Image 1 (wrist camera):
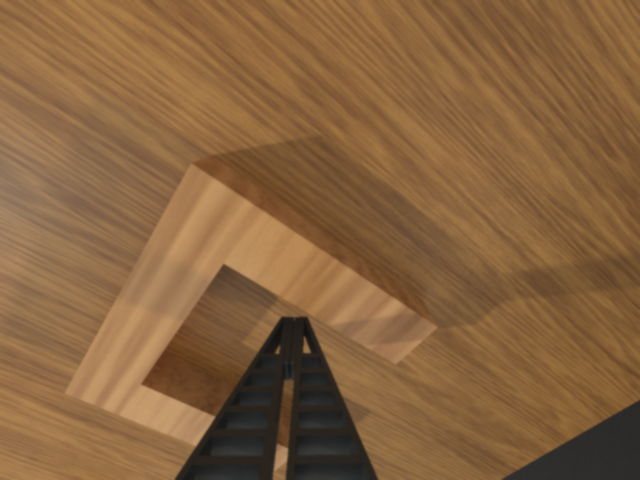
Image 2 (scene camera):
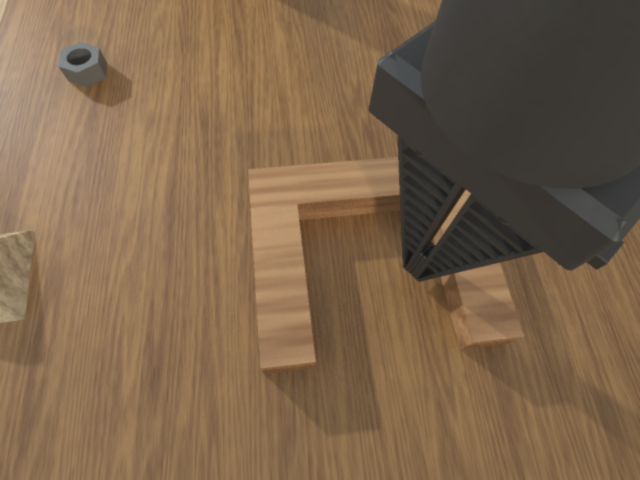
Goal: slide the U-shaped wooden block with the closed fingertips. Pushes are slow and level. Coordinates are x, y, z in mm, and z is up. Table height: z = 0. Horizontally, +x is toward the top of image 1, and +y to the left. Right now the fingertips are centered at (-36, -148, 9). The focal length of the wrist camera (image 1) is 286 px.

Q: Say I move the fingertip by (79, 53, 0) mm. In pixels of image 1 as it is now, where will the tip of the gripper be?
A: (135, 145)

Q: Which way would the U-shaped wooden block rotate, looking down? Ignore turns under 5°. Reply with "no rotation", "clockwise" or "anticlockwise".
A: anticlockwise
